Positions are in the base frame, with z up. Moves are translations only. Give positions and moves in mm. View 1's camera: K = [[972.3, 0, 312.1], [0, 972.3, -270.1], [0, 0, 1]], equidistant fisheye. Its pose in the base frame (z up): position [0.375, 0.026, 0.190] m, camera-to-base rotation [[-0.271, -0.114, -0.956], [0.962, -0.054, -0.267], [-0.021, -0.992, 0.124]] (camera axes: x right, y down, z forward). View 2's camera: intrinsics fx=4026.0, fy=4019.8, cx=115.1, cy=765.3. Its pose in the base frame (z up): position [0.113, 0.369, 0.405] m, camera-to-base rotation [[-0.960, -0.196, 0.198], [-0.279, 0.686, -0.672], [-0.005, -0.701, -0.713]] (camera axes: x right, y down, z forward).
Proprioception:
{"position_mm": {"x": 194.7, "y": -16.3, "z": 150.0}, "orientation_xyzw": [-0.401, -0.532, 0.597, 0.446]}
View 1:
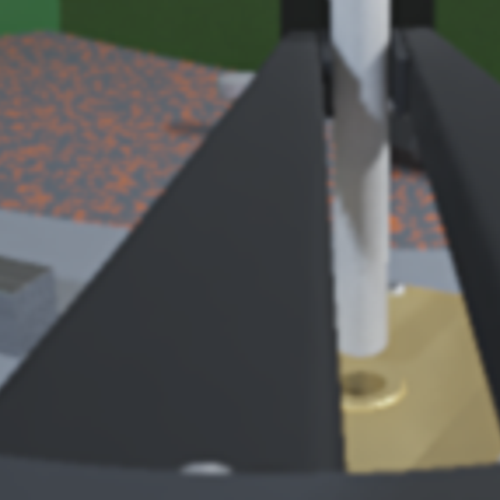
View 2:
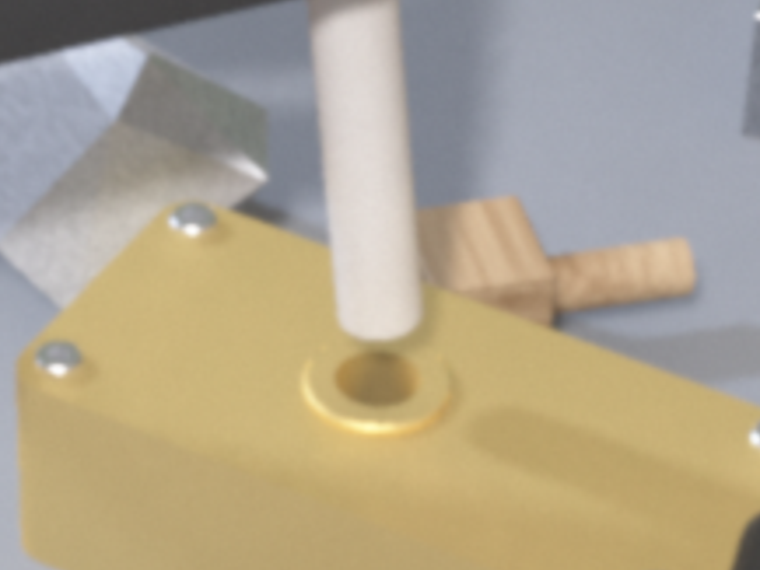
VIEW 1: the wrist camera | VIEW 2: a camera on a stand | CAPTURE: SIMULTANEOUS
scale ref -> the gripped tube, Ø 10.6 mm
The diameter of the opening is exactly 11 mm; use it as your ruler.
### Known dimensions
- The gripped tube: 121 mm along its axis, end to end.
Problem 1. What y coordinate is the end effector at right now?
-16.3
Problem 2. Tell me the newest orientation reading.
[-0.401, -0.532, 0.597, 0.446]
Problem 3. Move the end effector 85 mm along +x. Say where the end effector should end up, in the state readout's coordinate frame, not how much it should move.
{"x": 279.7, "y": -16.3, "z": 150.0}
